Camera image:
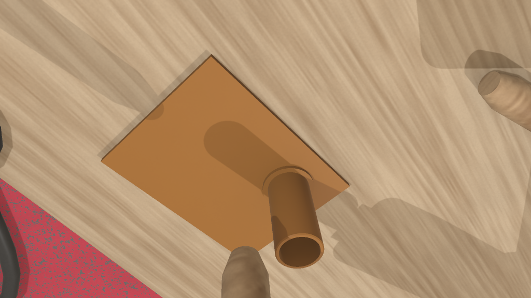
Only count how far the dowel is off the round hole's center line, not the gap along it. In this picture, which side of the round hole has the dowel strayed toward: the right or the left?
It has strayed toward the left.
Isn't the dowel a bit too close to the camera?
Yes
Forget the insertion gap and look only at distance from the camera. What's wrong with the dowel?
Too close to the camera.
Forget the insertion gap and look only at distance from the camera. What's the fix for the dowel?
Move it away from the camera.
